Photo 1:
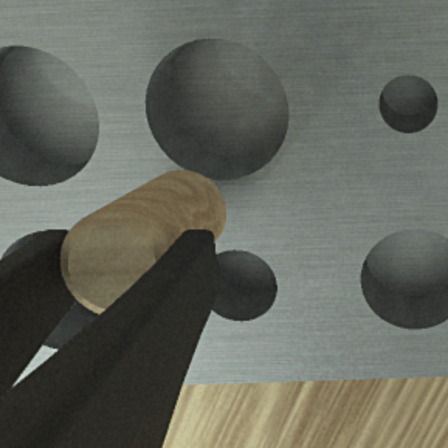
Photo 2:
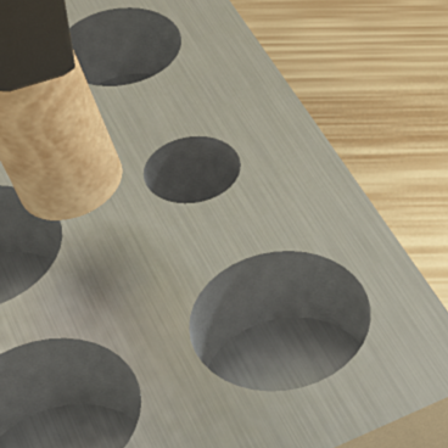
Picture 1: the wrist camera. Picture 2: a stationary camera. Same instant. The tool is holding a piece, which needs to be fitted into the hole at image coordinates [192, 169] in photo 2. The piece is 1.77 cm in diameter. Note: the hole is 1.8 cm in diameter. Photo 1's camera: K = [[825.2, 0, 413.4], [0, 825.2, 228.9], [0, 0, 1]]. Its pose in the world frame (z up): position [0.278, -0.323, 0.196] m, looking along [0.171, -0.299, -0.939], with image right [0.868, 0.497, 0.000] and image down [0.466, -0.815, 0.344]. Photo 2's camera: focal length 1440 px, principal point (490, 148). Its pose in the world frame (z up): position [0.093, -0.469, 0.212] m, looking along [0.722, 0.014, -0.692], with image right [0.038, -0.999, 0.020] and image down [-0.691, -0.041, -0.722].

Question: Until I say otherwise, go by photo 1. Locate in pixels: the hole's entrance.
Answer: (238, 286)

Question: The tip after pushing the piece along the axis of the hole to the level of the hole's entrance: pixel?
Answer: (199, 194)

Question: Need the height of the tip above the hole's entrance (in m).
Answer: 0.011 m

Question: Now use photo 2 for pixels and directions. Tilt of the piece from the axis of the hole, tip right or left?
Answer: right

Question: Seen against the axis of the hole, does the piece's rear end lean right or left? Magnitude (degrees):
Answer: left, 7.5 degrees

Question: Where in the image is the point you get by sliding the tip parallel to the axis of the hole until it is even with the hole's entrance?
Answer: (86, 232)

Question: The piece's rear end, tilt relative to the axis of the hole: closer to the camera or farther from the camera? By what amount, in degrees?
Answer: closer, 0.2 degrees

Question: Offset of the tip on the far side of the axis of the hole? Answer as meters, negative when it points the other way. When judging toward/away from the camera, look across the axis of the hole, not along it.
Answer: -0.011

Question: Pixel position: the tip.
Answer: (74, 189)

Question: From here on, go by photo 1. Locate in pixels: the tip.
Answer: (185, 210)

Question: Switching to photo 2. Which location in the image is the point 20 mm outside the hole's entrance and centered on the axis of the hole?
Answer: (178, 88)

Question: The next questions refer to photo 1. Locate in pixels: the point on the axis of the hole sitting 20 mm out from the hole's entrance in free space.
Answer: (218, 325)

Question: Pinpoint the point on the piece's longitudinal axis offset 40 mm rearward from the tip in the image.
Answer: (123, 259)
